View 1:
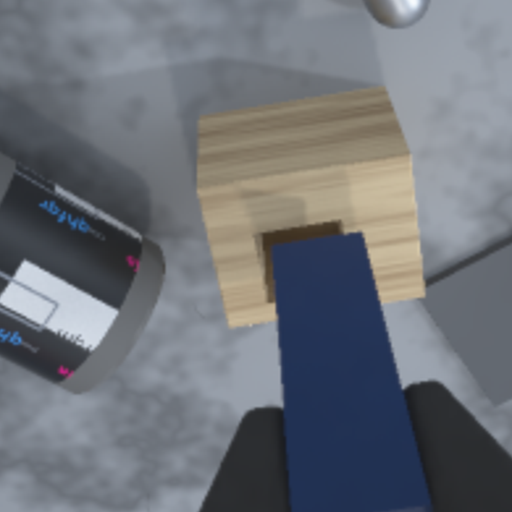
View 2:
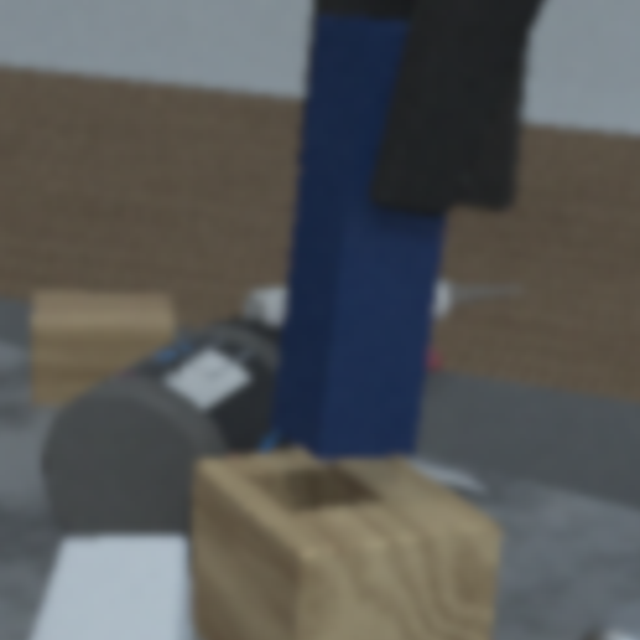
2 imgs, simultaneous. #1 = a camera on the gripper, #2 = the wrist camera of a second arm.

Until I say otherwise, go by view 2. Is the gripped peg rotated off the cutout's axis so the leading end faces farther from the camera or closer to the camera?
Closer
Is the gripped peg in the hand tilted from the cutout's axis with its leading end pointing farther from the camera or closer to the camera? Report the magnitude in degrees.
Closer, 2°
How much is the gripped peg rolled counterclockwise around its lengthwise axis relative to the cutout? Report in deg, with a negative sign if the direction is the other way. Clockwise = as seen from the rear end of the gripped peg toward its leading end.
0
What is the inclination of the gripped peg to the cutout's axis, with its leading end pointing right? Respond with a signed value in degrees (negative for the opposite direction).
-3
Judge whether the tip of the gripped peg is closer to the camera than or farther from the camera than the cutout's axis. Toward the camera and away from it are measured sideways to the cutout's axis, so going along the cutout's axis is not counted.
Closer
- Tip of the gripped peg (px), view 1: [323, 276]
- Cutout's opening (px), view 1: [303, 262]
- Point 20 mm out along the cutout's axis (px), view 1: [311, 317]
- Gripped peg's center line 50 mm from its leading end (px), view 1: [349, 436]
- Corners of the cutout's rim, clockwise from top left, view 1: [253, 233], [341, 219], [351, 289], [267, 303]
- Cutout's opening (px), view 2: [314, 487]
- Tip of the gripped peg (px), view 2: [341, 441]
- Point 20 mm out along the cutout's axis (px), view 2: [320, 388]
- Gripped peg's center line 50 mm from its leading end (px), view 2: [374, 177]
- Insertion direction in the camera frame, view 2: [-0.04, 0.95, 0.32]
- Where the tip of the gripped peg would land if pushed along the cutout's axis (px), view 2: [338, 493]
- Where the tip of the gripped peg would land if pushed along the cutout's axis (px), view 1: [318, 249]
